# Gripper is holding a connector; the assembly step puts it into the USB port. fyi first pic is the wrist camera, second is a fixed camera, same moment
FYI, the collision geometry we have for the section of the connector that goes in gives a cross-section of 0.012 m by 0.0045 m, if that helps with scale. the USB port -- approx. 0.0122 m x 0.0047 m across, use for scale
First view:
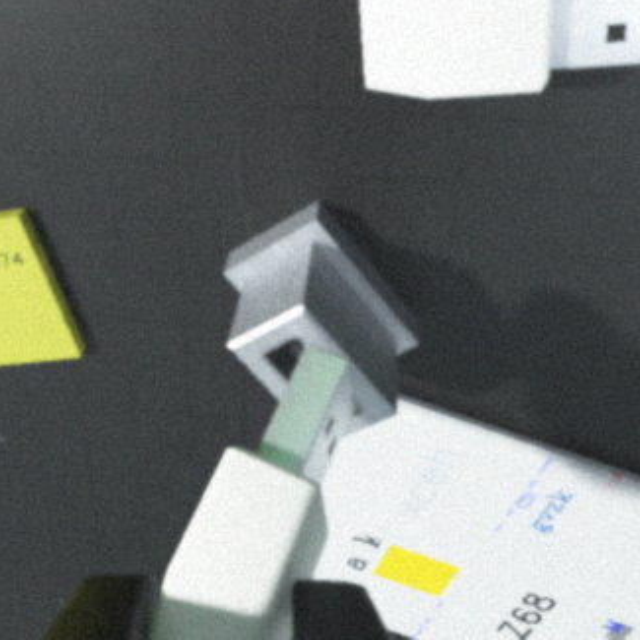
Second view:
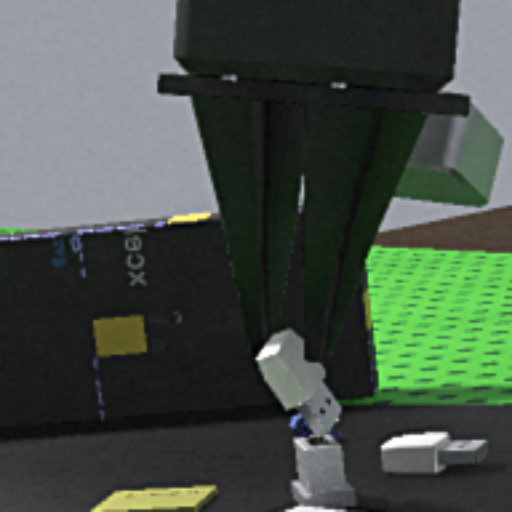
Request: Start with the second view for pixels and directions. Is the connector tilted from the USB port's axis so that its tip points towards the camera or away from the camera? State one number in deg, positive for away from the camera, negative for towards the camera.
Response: 12.0

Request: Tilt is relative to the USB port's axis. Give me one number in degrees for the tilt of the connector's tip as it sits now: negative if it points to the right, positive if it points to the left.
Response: -26.8°

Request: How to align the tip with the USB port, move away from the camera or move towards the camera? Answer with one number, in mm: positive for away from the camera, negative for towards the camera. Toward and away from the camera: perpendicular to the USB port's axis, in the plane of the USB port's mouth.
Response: -3.2

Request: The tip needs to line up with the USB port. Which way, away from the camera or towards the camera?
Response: towards

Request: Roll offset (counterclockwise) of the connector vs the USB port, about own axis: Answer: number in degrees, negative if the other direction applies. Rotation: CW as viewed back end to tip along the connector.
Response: -38.1

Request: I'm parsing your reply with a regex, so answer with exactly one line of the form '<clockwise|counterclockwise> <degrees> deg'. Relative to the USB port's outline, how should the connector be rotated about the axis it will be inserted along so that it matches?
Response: counterclockwise 38.1 deg
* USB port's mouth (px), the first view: (312, 382)
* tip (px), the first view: (331, 377)
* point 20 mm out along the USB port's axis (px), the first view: (294, 545)
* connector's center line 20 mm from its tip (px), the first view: (246, 575)
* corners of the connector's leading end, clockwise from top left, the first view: (306, 342), (350, 359), (353, 409), (314, 394)
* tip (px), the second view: (330, 423)
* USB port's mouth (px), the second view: (317, 441)
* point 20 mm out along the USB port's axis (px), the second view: (309, 372)
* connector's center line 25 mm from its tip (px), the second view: (282, 355)
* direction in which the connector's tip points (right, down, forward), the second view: [0.54, 0.76, 0.36]
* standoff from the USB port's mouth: 4.1 mm
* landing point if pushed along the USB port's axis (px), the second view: (331, 437)
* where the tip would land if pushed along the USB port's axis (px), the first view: (333, 350)
